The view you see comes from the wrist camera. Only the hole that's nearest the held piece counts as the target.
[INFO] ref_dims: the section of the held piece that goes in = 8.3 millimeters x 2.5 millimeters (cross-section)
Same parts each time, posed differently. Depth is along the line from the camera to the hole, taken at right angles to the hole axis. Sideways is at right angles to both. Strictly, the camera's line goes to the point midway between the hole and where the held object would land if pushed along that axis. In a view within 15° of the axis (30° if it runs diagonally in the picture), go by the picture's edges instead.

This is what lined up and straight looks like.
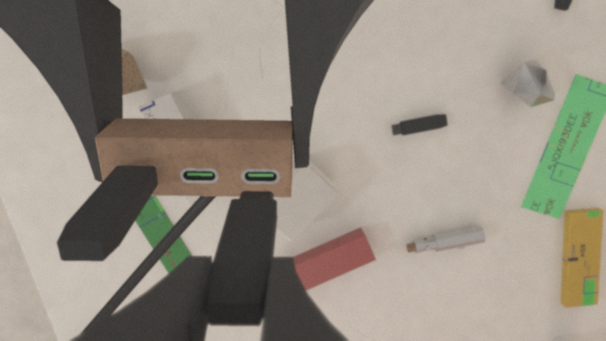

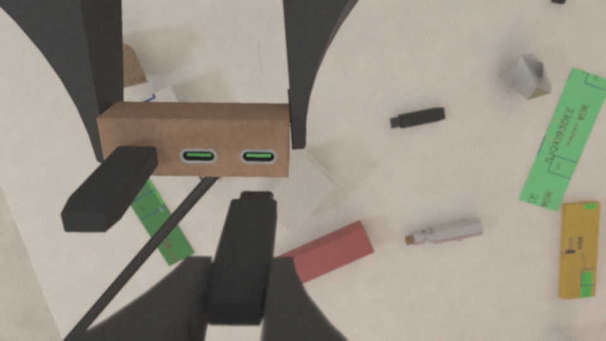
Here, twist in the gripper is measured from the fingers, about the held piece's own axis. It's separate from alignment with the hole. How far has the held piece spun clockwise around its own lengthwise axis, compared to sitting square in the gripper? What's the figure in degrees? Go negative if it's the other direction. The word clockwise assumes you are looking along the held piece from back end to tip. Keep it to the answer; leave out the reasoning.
0

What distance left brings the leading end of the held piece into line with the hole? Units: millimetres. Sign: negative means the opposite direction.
1.6
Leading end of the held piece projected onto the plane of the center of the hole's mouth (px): (262, 168)
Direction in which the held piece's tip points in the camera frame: [0.00, -0.42, 0.91]
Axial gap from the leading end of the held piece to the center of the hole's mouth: 15.6 mm

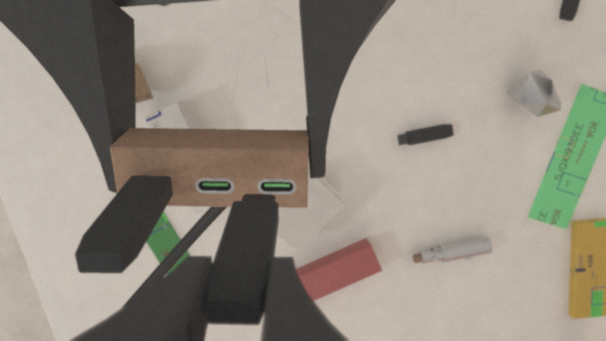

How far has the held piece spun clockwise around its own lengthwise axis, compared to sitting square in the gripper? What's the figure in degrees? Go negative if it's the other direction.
0

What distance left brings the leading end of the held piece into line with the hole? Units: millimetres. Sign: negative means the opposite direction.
-4.0
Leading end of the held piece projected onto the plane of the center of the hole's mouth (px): (261, 184)
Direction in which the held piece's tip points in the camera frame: [0.01, -0.39, 0.92]
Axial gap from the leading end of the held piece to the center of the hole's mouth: 8.1 mm

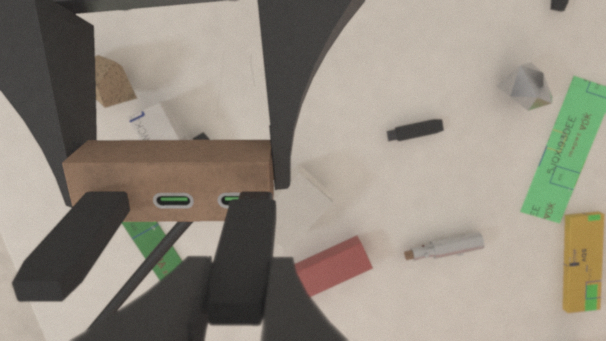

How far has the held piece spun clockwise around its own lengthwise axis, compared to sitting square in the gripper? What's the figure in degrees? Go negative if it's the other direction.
0

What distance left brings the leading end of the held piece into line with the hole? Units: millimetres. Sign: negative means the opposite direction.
4.1
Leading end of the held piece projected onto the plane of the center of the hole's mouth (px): (257, 190)
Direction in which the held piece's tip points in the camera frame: [-0.01, -0.42, 0.91]
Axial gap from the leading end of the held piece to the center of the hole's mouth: 2.5 mm

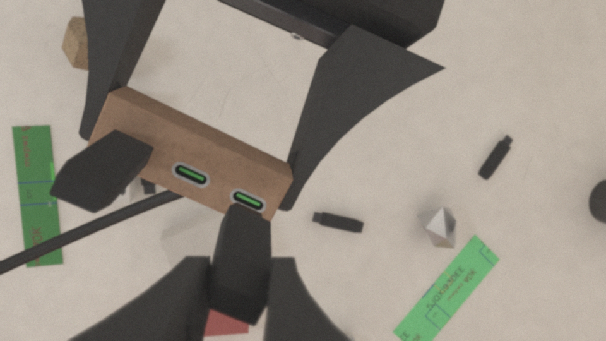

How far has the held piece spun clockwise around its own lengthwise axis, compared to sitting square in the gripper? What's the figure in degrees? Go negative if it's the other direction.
27

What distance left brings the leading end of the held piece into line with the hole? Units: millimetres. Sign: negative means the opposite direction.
0.0
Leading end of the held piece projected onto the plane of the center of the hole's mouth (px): (248, 200)
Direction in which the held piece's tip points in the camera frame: [-0.08, -0.28, 0.96]
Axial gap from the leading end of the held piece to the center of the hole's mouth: 8.1 mm

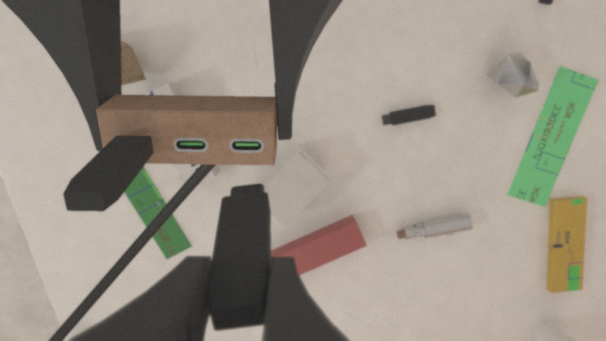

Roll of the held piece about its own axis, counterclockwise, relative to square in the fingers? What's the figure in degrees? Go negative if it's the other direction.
6

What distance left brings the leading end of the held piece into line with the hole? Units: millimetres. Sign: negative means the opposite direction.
3.2
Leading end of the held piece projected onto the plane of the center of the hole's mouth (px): (257, 148)
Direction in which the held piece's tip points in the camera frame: [-0.06, -0.47, 0.88]
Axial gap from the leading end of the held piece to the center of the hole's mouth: 26.1 mm

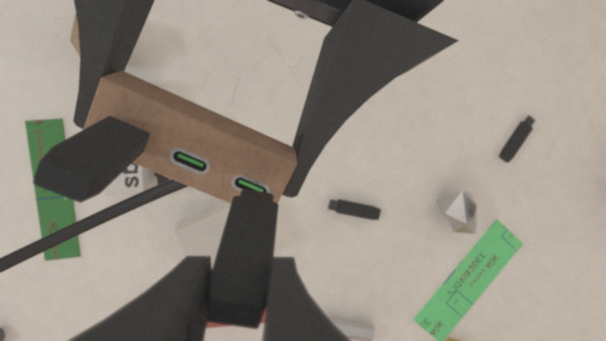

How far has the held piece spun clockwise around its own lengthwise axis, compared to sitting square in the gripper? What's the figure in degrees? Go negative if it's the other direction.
10

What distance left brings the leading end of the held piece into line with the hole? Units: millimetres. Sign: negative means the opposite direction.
1.9
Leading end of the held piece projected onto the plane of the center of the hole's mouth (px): (258, 189)
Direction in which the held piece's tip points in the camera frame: [0.00, -0.42, 0.91]
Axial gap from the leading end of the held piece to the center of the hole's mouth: 4.1 mm

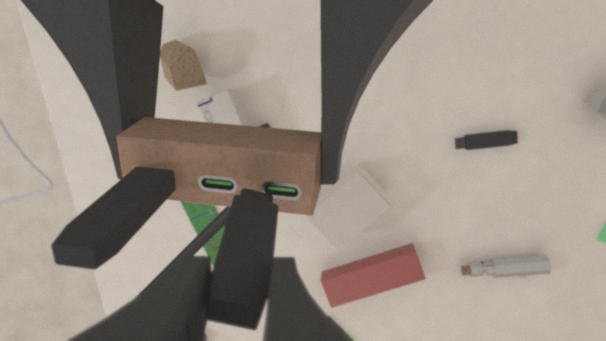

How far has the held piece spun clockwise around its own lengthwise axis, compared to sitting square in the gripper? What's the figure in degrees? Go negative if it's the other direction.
15

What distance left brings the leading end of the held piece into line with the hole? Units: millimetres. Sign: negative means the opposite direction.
-4.8
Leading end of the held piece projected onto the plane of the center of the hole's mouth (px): (259, 191)
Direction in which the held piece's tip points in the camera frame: [0.00, -0.42, 0.91]
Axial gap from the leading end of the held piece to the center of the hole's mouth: 2.0 mm
